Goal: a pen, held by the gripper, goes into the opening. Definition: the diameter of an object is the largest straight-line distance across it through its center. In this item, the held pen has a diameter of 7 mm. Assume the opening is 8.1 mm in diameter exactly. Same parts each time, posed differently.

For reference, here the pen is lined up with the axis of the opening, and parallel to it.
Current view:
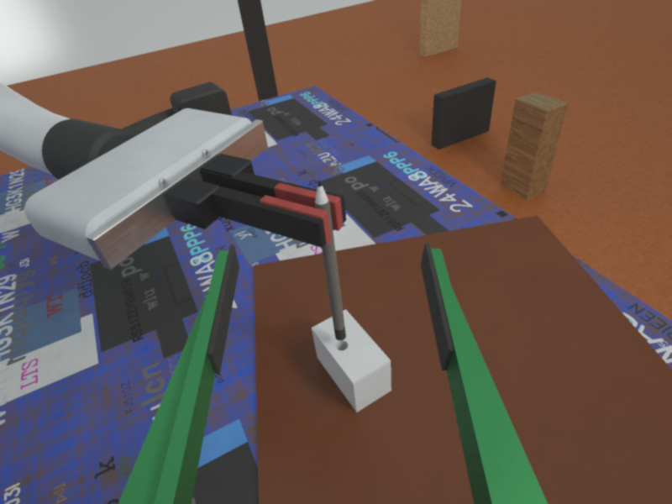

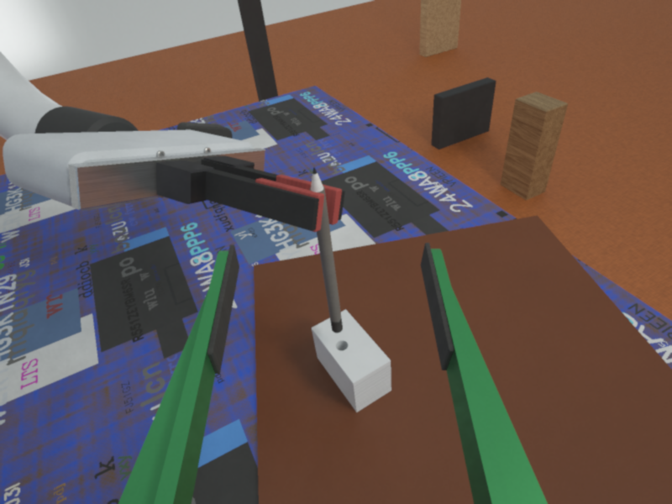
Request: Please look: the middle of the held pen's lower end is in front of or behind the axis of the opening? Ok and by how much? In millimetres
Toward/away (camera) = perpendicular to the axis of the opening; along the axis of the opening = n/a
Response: Behind, 1.5 mm
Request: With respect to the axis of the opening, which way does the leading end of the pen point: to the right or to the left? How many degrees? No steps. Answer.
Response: 0.0°
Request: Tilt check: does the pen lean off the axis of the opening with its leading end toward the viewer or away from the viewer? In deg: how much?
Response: 0.0°
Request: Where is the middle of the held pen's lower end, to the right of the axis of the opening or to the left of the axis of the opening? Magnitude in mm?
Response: Left, 1.4 mm
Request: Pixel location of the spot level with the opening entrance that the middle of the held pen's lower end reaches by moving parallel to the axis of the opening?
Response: (339, 343)

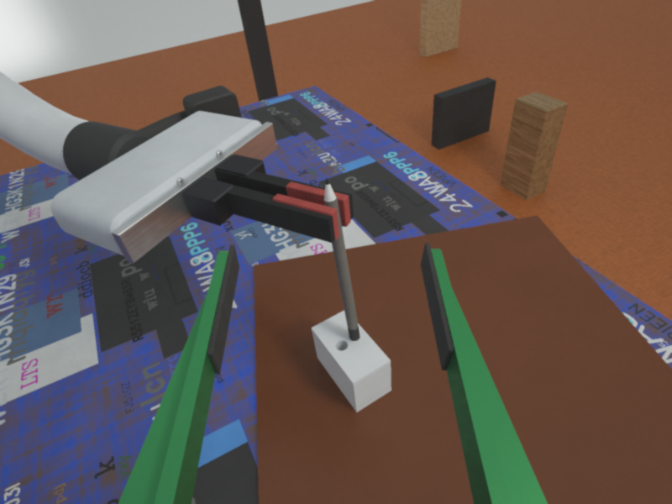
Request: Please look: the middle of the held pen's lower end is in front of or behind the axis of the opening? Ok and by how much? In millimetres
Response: Behind, 4.1 mm
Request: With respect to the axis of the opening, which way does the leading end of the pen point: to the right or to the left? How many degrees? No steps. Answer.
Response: Right, 2.7°
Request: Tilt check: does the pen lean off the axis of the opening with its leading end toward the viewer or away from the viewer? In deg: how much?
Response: Toward, 5.2°
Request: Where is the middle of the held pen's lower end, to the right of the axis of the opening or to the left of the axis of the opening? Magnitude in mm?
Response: Right, 9.0 mm
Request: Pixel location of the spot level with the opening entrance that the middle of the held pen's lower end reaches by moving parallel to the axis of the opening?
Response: (355, 338)
